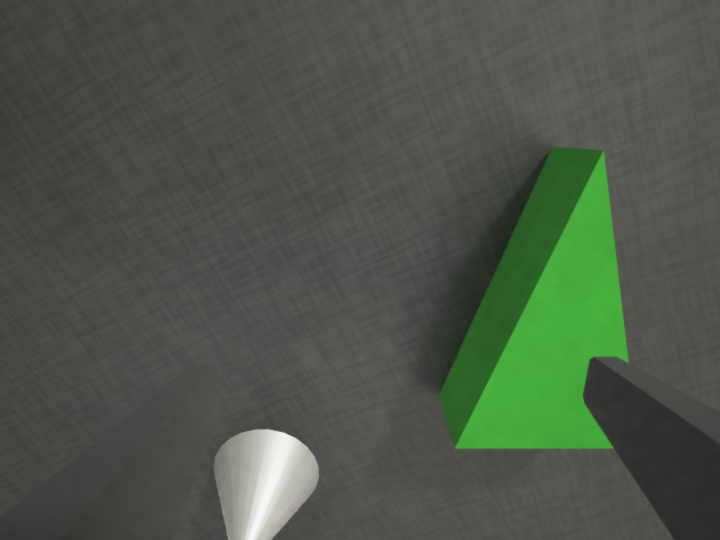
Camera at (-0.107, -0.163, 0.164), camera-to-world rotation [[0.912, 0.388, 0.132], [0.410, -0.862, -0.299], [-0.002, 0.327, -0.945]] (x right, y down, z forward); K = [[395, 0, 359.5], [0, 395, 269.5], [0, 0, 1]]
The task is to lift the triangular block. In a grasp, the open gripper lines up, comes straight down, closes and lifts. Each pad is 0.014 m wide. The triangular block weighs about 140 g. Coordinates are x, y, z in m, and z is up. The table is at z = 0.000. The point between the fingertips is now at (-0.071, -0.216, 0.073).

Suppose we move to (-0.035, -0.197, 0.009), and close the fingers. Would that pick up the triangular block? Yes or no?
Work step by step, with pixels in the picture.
Open fingertips: (366, 287) and (601, 282)
Their height above the table: 0.009 m
Way in: clear.
The fingers overlap it by 0.025 m from their tips.
Width at the pads: 0.039 m
Once gripped, the pads press on it about 20° from head-on.
Weight: about 140 g
Center of mass: (542, 342), 0.023 m horizontally from the middle of where it's gripped
The pads can hold that.
Answer: Yes
